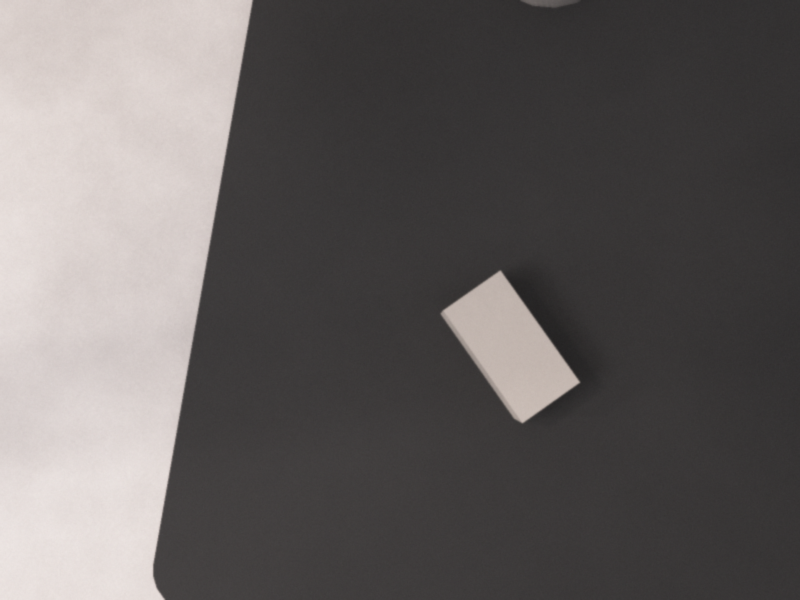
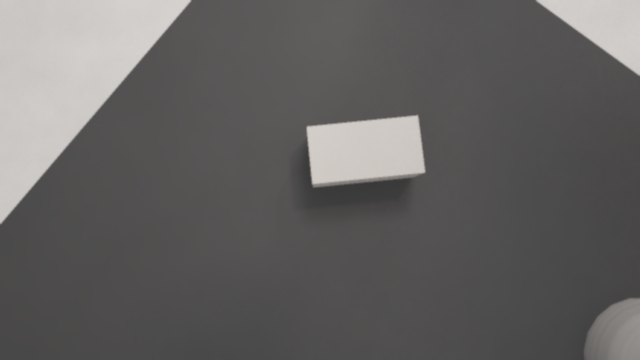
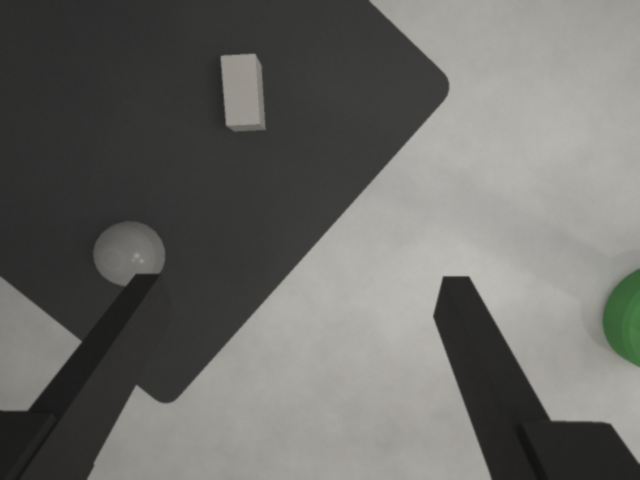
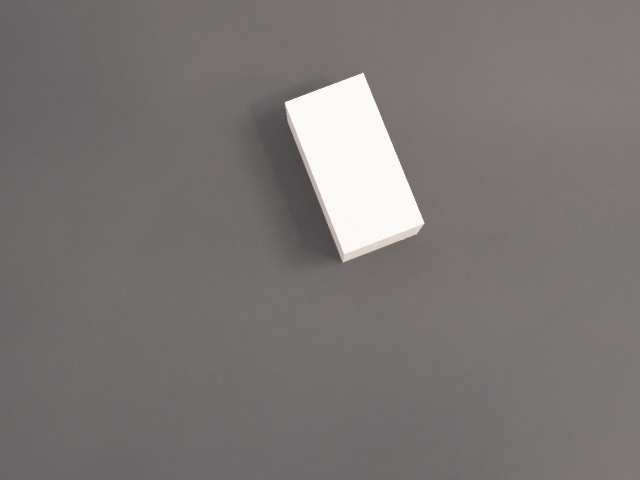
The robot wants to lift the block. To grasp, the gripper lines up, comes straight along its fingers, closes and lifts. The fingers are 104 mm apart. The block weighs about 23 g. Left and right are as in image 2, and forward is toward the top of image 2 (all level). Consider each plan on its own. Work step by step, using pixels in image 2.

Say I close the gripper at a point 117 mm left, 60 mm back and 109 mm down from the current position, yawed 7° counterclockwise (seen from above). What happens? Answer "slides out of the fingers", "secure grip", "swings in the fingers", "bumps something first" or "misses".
Open fingertips: (326, 19) and (374, 279)
Their height above the table: 36 mm
Way in: clear.
Between the pads: nothing. They close 11 mm short of it.
Answer: misses

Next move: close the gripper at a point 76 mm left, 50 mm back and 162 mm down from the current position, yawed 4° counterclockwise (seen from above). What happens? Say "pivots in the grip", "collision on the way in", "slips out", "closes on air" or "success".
Open fingertips: (406, 48) and (434, 242)
Their height above the table: -18 mm
Way in: a finger hits the table at (447, 26).
Answer: collision on the way in

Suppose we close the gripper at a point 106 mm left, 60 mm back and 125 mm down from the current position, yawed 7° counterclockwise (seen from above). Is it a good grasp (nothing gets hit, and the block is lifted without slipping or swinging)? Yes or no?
Open fingertips: (350, 36) and (395, 271)
Their height above the table: 19 mm
Way in: clear.
The fingers overlap it by 7 mm from their tips.
Width at the pads: 25 mm
Once gripped, the pads press on it about 5° from head-on.
Weight: about 23 g
Center of mass: (362, 153)
The pads can hold that.
Answer: Yes

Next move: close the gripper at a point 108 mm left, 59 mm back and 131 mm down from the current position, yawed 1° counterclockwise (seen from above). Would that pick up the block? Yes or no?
Open fingertips: (355, 40) and (376, 269)
Their height above the table: 13 mm
Way in: clear.
The fingers overlap it by 14 mm from their tips.
Width at the pads: 24 mm
Once gripped, the pads press on it head-on.
Weight: about 23 g
Center of mass: (362, 153)
The pads can hold that.
Answer: Yes

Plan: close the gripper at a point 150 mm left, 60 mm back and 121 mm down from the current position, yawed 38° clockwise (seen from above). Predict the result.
Open fingertips: (195, 252) and (339, 51)
Their height above the table: 23 mm
Way in: clear.
The fingers overlap it by 2 mm from their tips.
They only catch its edge, so the first finger pushes it aside.
Answer: A finger catches its edge, and pushes it aside.
